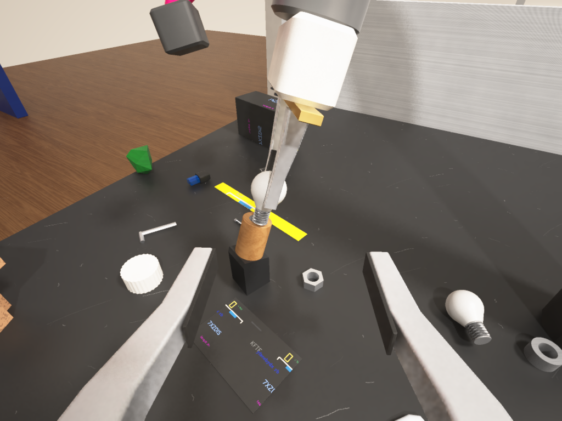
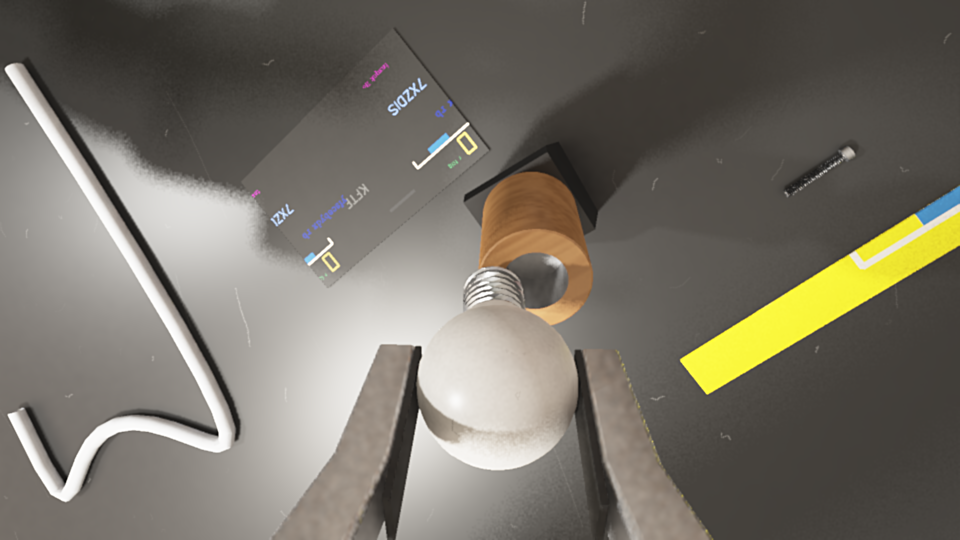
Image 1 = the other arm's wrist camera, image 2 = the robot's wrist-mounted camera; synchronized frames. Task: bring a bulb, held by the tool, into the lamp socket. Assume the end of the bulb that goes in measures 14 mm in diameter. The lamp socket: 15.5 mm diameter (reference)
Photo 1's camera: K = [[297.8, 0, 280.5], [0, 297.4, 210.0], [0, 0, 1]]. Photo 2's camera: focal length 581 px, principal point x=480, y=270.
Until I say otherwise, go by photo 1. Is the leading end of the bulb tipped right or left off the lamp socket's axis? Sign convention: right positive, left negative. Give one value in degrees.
-1

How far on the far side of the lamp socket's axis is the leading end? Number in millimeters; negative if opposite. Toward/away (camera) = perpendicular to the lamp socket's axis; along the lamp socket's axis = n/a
-9.5

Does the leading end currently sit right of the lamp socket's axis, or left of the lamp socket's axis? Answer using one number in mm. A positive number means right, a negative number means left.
2.1

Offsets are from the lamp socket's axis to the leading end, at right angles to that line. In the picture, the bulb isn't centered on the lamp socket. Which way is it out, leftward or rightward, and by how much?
Rightward, 2.1 mm

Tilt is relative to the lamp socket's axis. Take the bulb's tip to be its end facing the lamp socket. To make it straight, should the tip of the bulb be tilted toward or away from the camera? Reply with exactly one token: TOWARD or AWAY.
AWAY
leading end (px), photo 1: x=259, y=221
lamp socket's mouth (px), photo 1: x=257, y=219
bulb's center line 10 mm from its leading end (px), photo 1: x=262, y=211
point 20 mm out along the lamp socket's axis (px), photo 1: x=262, y=199
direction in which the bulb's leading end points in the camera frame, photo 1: [-0.27, 0.88, 0.39]
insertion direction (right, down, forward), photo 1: [-0.26, 0.86, 0.44]
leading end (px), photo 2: x=493, y=290
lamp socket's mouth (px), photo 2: x=535, y=281
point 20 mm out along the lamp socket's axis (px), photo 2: x=539, y=332
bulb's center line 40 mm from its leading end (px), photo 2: x=498, y=419
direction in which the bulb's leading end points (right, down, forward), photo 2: [0.00, -0.52, 0.85]
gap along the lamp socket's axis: 3.3 mm
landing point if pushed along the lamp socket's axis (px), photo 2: x=493, y=282
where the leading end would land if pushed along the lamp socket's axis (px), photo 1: x=258, y=225

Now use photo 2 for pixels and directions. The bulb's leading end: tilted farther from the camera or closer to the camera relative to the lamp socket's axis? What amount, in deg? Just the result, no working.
closer, 1°
